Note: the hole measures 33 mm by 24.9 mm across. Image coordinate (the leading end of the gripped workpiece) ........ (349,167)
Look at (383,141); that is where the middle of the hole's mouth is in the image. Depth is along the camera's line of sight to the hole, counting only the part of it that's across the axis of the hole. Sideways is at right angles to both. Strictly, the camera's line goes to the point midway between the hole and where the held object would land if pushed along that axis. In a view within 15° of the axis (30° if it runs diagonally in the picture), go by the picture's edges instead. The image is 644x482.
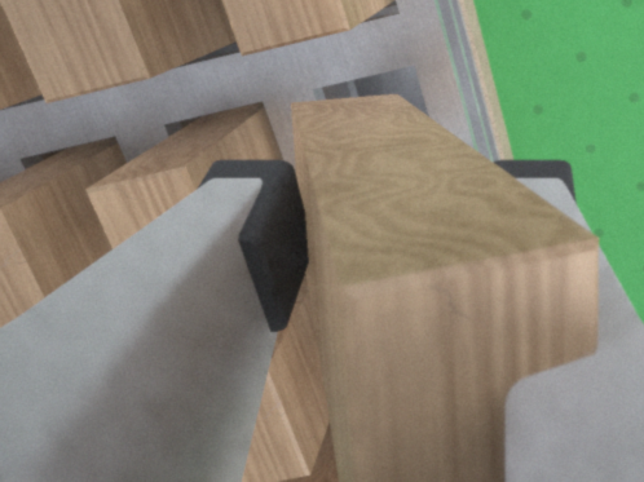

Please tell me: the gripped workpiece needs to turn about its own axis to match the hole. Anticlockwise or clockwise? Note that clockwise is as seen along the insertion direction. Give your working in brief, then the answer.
Across its tip, its midline runs from (299,173) to (396,162)
Matched to the hole, that would run from (302,184) to (394,151)
So it's rolled about 14° clockwise
Answer: anticlockwise
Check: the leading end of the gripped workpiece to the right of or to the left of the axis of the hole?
left
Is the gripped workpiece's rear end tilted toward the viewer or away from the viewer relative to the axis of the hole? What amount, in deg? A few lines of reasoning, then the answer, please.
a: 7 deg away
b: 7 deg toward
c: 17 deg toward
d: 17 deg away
Tip at (349,167)
50 mm back along its center line: (403,273)
If it were straight, that would be at (242,332)
The difference has a component of 105.6 px toward the viewer
At about 7.31 px/mm, that's 105.6 / 7.31 = 14.4 mm
Its rear end leans asin(14.4 / 50) = 17° that way, so its tip points away from the viewer
Answer: c
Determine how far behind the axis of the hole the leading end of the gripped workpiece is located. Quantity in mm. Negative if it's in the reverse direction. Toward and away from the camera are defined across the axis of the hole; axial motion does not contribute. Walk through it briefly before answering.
Tip at (349,167), hole at (383,141)
Gap along the axis ≈ 26.1 mm
Pushed straight in, it lands at (376,125)
Its miss has a component of 11.3 px toward the viewer
Scale that way ≈ 3.9 px/mm
Offset = 11.3 / 3.9 = 2.9 mm
Answer: -2.9
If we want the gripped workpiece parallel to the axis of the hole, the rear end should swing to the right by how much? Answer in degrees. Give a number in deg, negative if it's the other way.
-15
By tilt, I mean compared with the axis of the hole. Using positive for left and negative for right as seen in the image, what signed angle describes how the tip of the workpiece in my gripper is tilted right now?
15°
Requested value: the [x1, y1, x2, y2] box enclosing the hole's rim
[312, 65, 450, 213]
